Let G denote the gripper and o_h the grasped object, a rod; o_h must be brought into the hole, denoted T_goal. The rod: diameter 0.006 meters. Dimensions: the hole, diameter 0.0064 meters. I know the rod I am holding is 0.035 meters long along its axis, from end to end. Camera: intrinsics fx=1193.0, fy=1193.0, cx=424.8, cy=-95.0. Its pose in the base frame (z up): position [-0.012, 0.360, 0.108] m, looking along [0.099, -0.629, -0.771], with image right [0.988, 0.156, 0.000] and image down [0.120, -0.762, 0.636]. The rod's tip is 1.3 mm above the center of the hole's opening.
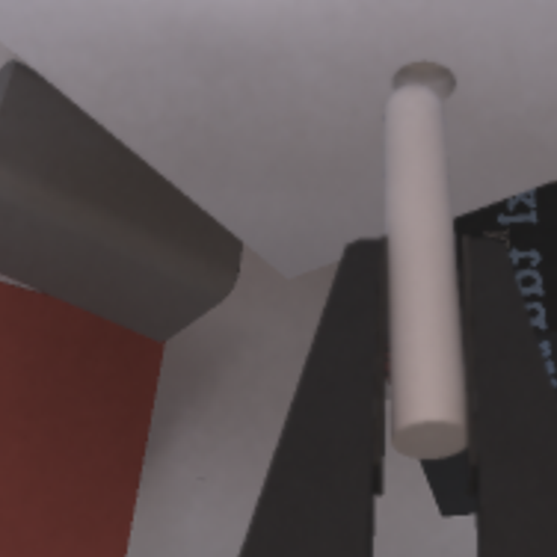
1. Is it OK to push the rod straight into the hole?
No. Swing the rod's back end 3° left, pivoting on its tip. Shift the rod 1 mm right. Then slide it straight in.
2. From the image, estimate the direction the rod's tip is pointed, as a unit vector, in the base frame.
[-0.05, -0.01, -1.00]
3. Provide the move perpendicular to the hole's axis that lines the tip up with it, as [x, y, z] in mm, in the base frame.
[1.2, 0.0, 0.0]
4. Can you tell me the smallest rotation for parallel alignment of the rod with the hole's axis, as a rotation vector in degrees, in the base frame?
[1, -3, 0]
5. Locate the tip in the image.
[412, 92]
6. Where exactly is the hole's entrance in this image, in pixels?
[424, 83]
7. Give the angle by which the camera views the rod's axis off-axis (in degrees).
48
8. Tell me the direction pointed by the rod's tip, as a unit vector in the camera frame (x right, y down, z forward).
[-0.05, -0.63, 0.77]
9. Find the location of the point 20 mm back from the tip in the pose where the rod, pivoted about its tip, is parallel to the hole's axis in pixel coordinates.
[410, 267]
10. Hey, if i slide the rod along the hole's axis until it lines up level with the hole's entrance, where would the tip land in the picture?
[412, 81]
